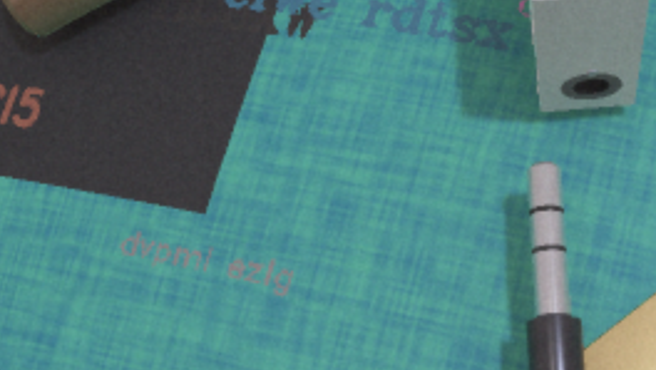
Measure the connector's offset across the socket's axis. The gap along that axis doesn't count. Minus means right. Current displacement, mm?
10.6 mm
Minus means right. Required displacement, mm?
-10.6 mm
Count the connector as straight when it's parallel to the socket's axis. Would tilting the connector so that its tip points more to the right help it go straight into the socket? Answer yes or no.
no
